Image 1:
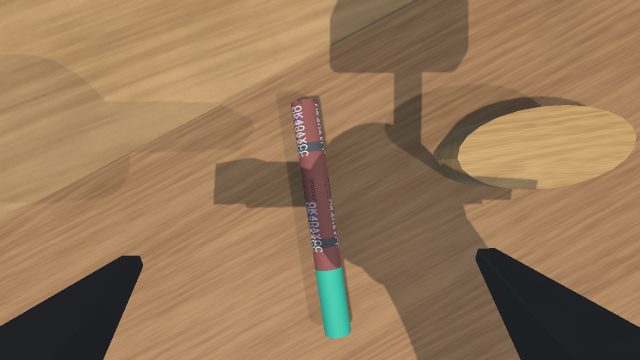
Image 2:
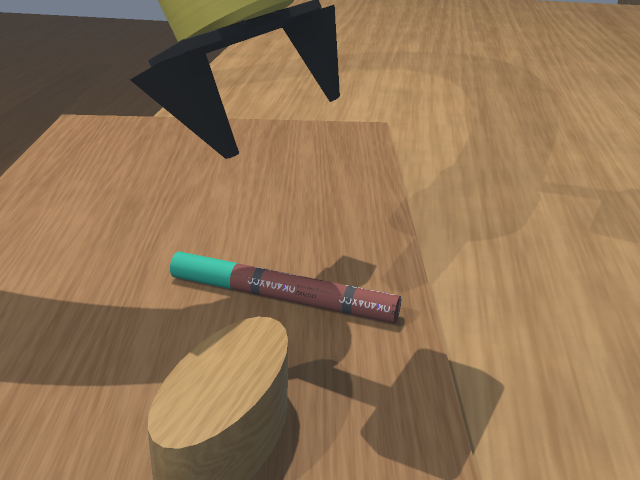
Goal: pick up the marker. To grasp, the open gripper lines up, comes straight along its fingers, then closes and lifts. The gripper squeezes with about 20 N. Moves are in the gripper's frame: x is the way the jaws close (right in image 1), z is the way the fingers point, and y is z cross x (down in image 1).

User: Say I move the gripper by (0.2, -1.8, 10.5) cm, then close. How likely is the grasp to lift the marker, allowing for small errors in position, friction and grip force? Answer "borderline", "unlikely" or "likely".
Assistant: unlikely

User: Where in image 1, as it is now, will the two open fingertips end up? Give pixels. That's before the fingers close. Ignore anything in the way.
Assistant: (216, 97) and (407, 96)

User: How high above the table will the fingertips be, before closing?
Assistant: 2.3 cm
